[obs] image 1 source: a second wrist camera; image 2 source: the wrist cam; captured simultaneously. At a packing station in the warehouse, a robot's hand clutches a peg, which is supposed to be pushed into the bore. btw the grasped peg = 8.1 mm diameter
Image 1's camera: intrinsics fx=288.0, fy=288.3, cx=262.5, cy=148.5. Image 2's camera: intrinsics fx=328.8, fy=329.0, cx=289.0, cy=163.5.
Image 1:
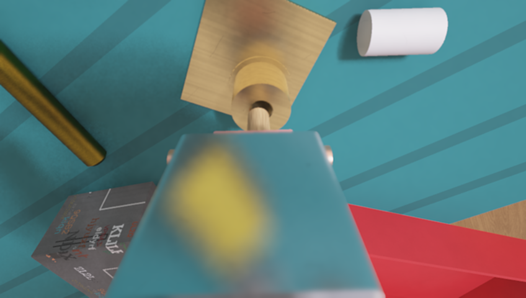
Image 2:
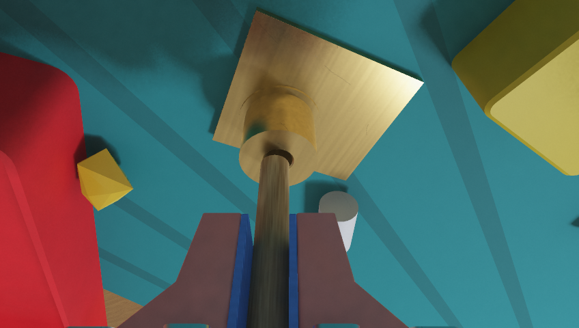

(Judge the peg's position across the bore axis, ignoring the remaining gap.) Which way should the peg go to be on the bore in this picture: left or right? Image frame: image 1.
right

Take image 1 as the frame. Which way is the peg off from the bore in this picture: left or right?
left

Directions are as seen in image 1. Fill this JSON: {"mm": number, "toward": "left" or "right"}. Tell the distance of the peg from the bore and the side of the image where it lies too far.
{"mm": 1.1, "toward": "left"}

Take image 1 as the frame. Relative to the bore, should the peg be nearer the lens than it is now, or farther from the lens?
Nearer

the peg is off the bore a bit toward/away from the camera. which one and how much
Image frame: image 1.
away, 0.8 mm

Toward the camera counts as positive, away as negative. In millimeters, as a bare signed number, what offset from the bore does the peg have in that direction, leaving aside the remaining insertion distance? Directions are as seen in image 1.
-0.8
